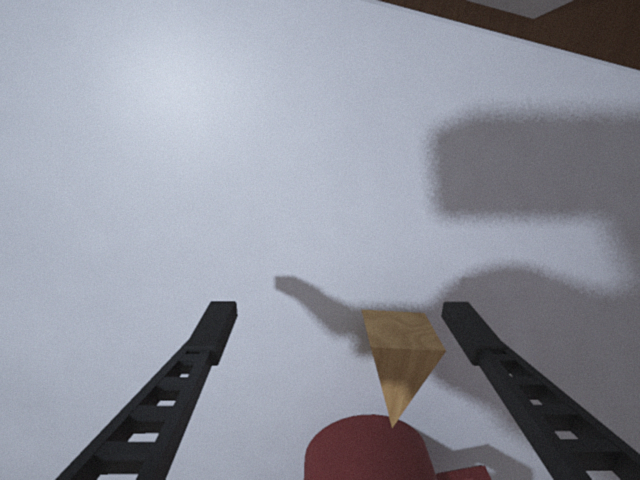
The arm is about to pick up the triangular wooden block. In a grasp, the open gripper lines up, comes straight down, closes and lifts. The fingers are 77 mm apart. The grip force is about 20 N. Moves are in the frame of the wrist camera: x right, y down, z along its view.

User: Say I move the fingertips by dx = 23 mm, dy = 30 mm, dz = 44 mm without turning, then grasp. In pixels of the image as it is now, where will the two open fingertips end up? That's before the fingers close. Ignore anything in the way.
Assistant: [303, 348] and [453, 348]

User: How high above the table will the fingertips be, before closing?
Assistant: 10 mm

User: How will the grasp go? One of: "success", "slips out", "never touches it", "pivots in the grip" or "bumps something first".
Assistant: success

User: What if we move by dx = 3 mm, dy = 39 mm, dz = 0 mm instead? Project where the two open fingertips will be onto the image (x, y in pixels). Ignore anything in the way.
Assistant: [244, 412] and [449, 411]

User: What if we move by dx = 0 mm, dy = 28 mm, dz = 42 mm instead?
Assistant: [259, 346] and [410, 346]

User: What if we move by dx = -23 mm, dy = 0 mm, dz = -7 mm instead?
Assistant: [167, 313] and [384, 313]

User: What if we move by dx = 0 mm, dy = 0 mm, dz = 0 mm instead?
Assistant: [237, 308] and [441, 309]

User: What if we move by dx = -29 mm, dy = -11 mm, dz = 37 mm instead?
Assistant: [198, 269] and [354, 269]
